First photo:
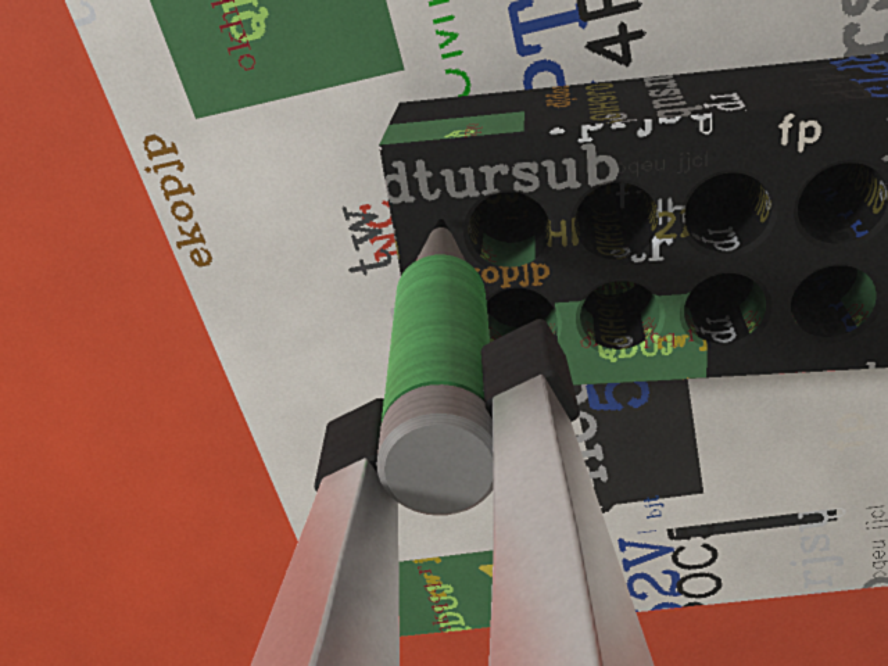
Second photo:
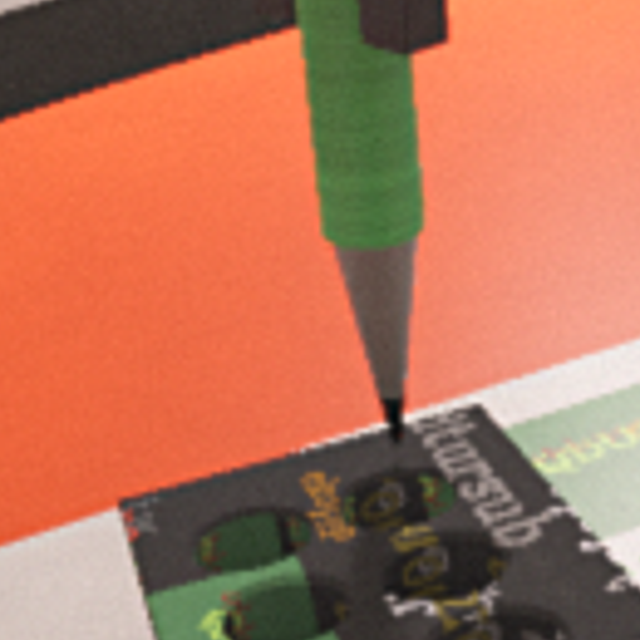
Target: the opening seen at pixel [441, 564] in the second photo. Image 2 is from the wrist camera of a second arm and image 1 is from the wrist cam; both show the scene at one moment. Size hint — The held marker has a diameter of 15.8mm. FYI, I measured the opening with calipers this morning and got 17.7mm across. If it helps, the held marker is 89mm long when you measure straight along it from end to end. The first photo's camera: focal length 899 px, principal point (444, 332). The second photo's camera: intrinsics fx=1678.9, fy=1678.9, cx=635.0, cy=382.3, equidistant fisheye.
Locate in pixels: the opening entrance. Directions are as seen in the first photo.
(616, 223)
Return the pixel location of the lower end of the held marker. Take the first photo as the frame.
(441, 222)
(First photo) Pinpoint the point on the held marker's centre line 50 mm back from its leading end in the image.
(440, 329)
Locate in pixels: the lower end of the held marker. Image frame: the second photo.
(396, 443)
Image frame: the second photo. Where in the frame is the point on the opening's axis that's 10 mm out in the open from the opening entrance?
(430, 501)
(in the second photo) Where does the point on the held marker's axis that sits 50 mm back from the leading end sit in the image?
(365, 144)
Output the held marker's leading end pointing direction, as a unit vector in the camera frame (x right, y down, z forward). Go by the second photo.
[0.03, 0.87, 0.48]
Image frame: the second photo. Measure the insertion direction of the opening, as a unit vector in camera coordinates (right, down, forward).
[0.10, 0.90, 0.42]
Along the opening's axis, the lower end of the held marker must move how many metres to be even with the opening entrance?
0.002 m
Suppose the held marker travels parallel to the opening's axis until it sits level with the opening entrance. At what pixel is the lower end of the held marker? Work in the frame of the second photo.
(398, 453)
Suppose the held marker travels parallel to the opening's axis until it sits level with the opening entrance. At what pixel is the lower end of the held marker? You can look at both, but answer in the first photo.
(442, 219)
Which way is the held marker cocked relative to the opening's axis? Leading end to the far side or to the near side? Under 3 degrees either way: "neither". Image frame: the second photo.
Far side
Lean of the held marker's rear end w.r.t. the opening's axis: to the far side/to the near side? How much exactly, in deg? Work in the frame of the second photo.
Near side, 5 degrees
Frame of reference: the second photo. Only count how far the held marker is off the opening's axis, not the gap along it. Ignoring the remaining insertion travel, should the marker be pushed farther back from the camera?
No.
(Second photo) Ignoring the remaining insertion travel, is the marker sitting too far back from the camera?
Yes.
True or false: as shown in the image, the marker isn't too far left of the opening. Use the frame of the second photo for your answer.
False
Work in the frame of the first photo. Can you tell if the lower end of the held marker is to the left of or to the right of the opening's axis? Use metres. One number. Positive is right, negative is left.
-0.037
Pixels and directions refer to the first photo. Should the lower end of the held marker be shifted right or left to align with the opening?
Right
